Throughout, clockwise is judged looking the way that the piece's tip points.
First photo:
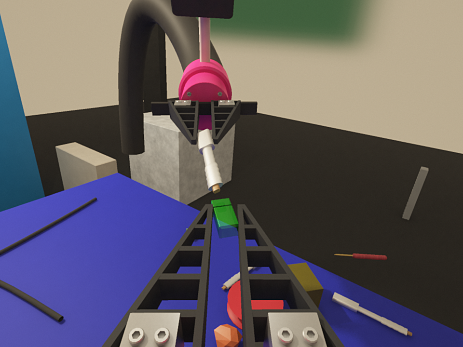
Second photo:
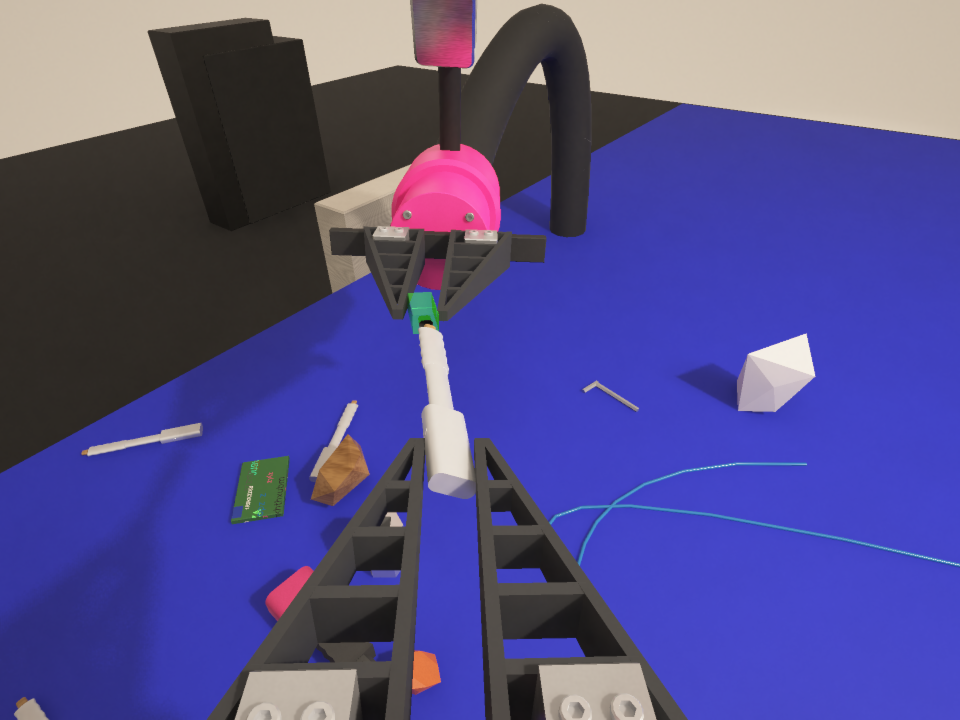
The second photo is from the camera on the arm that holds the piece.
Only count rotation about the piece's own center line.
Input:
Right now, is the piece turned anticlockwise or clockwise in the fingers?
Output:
Clockwise
